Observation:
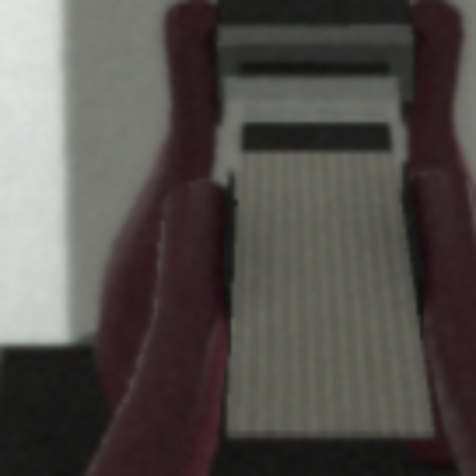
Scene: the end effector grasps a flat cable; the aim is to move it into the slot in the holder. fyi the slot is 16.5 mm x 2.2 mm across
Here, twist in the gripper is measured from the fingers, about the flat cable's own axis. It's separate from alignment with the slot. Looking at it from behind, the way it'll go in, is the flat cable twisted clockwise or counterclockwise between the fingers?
clockwise

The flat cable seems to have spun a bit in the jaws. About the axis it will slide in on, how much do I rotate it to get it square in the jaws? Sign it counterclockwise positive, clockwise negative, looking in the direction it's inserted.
3°

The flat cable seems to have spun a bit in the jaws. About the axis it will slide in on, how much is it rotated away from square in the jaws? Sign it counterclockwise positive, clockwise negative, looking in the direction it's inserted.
-3°
